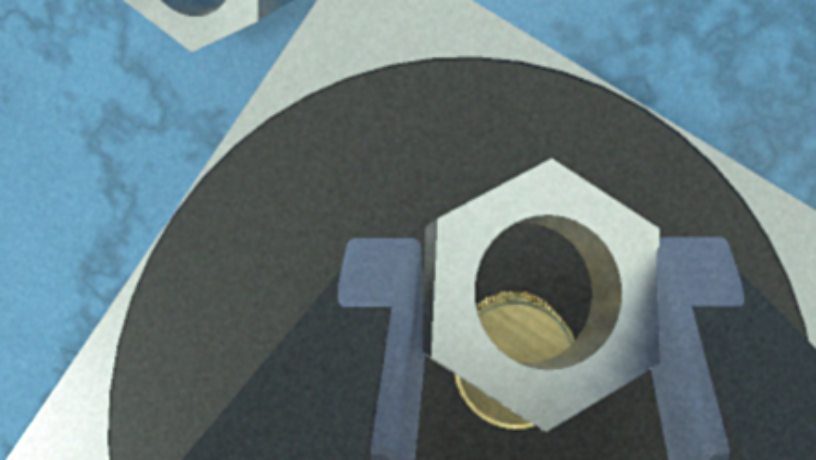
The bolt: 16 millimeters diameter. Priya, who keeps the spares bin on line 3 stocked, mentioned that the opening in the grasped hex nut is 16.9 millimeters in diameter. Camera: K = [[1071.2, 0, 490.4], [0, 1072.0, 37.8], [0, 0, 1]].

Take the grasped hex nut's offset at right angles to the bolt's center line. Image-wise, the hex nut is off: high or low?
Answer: High
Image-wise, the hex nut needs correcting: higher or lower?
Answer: Lower
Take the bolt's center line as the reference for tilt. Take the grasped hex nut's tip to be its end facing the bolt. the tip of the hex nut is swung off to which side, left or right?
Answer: left
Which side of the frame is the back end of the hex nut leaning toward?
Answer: Right
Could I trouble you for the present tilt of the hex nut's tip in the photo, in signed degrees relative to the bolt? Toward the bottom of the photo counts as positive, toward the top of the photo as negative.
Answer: +2°
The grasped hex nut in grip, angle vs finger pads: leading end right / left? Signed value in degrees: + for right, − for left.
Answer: -10
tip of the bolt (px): x=515, y=364
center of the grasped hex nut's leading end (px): x=525, y=291
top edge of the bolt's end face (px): x=515, y=304
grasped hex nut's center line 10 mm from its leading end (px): x=542, y=291
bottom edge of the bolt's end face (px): x=516, y=425
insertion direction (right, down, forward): [0.01, 0.20, 0.98]
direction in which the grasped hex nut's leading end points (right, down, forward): [-0.16, 0.23, 0.96]
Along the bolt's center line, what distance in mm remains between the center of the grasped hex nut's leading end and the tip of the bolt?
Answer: Unclear from nearly end-on: roughly 0 to 13 mm. A look from the side would settle it.
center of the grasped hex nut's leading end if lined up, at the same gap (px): x=516, y=366
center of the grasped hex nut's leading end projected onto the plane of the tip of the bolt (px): x=525, y=291
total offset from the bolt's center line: 9 mm
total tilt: 10 degrees
